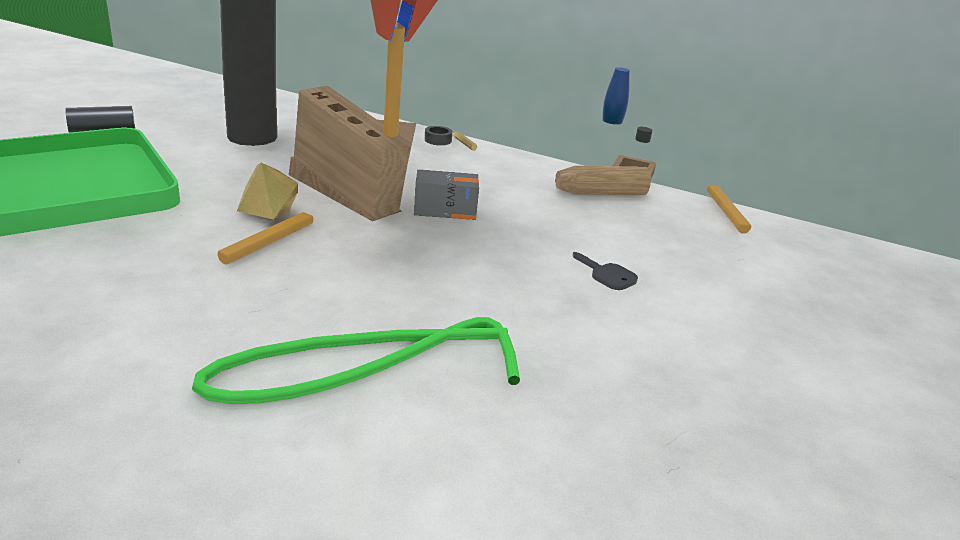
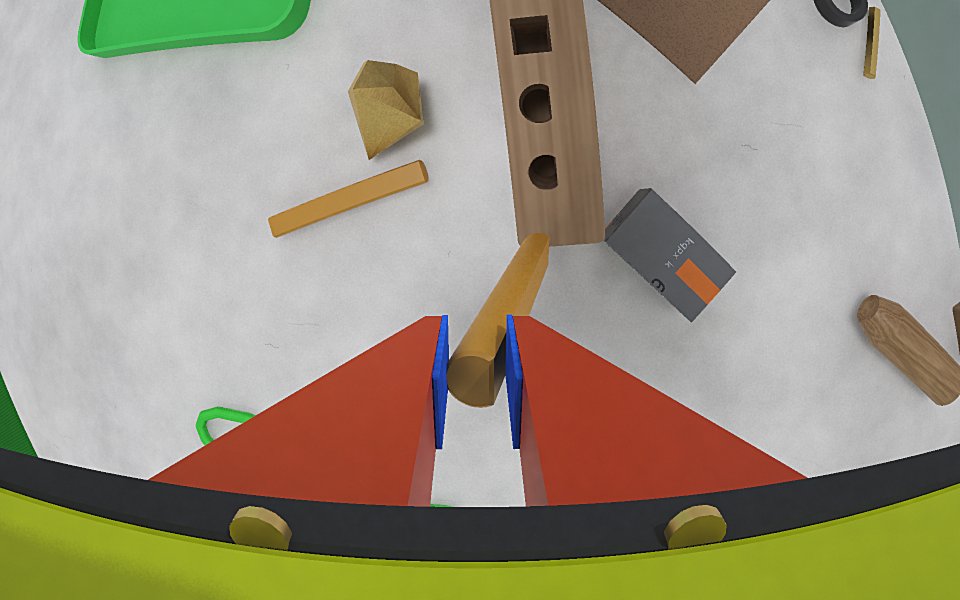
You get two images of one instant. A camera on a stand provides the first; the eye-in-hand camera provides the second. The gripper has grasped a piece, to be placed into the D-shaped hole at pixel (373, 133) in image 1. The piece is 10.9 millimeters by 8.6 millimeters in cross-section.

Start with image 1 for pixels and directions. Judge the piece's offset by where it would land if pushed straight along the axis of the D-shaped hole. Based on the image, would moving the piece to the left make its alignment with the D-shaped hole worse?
No

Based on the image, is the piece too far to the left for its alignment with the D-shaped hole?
No

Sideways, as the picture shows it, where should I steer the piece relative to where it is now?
Further left

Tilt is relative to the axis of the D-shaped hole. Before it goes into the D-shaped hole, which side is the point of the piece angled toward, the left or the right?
It's angled toward the right.

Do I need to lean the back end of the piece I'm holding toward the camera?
No.

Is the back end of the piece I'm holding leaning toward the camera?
Yes.

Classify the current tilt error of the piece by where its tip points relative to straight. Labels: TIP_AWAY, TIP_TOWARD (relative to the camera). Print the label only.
TIP_AWAY

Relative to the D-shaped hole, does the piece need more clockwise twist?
No.

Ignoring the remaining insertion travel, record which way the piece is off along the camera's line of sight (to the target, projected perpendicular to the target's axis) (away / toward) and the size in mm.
Toward, 19.0 mm

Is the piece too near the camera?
Yes
